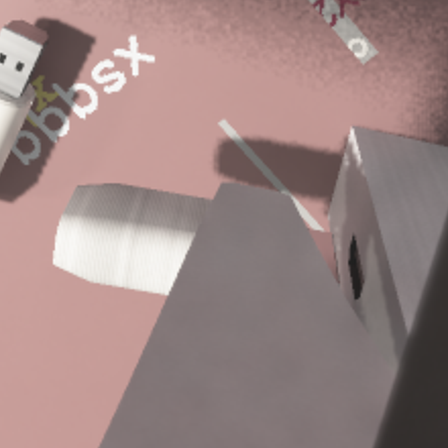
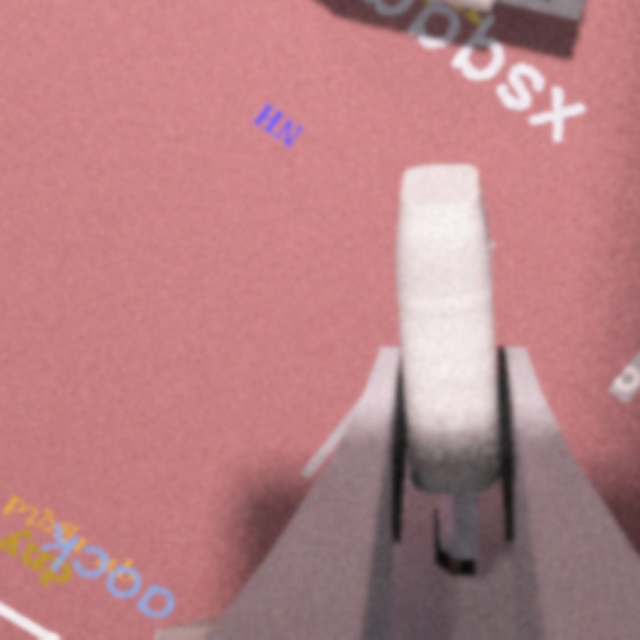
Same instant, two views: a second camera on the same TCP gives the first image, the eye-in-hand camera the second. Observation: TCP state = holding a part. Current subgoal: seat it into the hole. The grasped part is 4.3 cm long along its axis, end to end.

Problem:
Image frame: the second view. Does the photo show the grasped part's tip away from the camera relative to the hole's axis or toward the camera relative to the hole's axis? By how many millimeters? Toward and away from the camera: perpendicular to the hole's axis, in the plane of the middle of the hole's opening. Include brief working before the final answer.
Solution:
The second view: tip at [459, 521], hole at [454, 535]
The first view: tip at [333, 269], hole at [355, 268]
Let g be the gap along the axis, d the offset away from the second view's camera, and s the offset to the right in the second view
s ≈ 0.6 mm
In the second view it looks 1.5 mm out along the axis: 0.8 g + 0.6 d = 1.5
In the first view it looks 3.2 mm out along the axis: 0.97 g + 0.19 d - 0.12 s = 3.2
Solving: g = 3.9 mm, d = -2.7 mm
Final answer: 2.7 mm toward

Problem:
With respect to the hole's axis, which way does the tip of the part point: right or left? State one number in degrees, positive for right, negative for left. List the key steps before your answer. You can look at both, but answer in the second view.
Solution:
Tip at [459, 521]
30 mm back along its center line: [446, 289]
If it were straight, that would be at [459, 289]
The difference has a component of 13.6 px left
At about 8.7 px/mm, that's 13.6 / 8.7 = 1.6 mm
Its back end leans asin(1.6 / 30) = 3° that way, so its tip points right
Final answer: 3

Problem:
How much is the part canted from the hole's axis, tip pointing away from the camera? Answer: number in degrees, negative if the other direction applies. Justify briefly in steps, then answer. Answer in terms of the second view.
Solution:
Tip at [459, 521]
30 mm back along its center line: [446, 289]
If it were straight, that would be at [459, 289]
The difference has a component of 0.3 px toward the camera
At about 3.73 px/mm, that's 0.3 / 3.73 = 0.1 mm
Its back end leans asin(0.1 / 30) = 0° that way
Final answer: 0

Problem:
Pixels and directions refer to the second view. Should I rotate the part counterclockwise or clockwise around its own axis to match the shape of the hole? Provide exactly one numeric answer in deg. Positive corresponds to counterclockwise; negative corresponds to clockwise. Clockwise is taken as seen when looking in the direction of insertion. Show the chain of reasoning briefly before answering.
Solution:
Across its tip, its midline runs from [441, 521] to [478, 520]
Matched to the hole, that would run from [441, 522] to [478, 519]
So it's rolled about 1° clockwise
Final answer: 1
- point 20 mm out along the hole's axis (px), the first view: [234, 241]
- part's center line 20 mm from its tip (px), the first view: [208, 248]
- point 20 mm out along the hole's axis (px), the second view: [454, 387]
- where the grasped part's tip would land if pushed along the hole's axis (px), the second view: [459, 549]
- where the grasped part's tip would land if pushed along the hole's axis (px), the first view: [357, 274]
